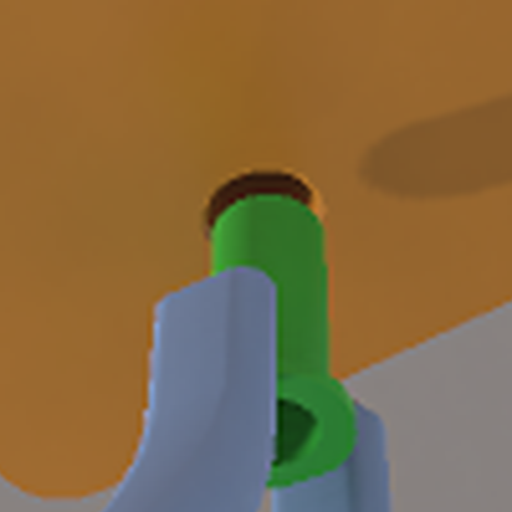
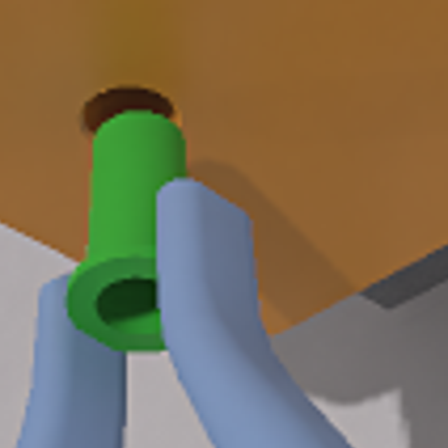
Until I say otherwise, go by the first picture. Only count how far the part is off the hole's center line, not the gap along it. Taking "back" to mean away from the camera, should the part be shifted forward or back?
back
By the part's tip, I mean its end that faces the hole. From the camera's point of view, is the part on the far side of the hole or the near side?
The near side
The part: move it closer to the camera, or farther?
Farther
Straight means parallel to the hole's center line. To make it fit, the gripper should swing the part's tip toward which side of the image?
Left
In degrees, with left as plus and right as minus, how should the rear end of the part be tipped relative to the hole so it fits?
-8°
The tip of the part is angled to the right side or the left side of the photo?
It is angled to the right side.
